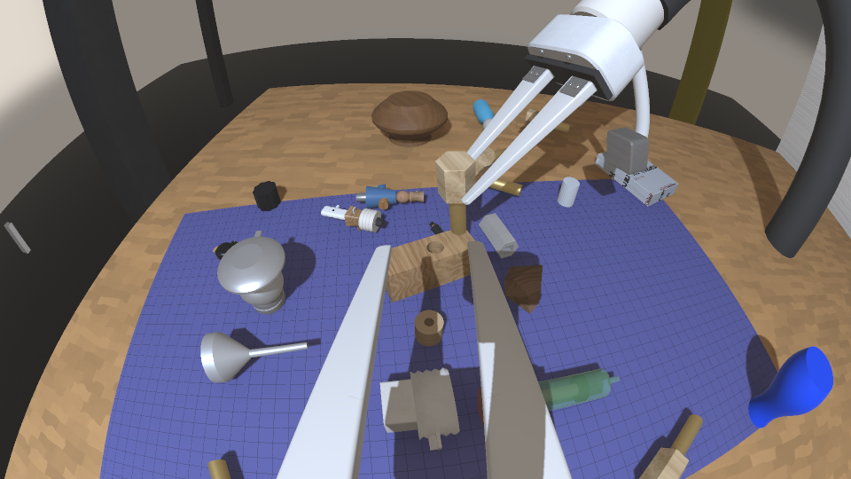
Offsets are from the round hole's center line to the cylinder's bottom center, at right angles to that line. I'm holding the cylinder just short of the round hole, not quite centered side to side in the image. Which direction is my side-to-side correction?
Leftward.
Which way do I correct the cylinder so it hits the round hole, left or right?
left
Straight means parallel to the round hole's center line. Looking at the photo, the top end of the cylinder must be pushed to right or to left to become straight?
right
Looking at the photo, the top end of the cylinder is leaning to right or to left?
left
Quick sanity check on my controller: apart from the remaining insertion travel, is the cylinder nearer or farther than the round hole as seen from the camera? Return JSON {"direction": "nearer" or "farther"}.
{"direction": "farther"}
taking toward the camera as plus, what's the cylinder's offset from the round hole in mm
-20.5 mm
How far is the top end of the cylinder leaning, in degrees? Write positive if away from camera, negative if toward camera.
-3°
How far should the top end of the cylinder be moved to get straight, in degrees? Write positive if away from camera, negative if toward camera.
+3°
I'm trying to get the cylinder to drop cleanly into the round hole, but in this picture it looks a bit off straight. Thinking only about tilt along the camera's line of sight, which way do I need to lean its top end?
Away from the camera
